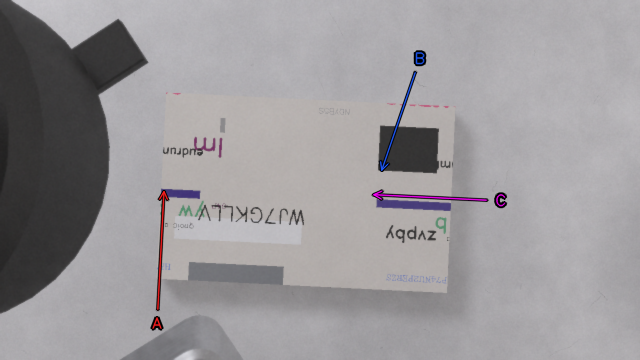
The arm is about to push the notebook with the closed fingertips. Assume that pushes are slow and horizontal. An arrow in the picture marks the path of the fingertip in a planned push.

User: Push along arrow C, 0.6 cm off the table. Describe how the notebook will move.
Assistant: It slides along with almost no turn.
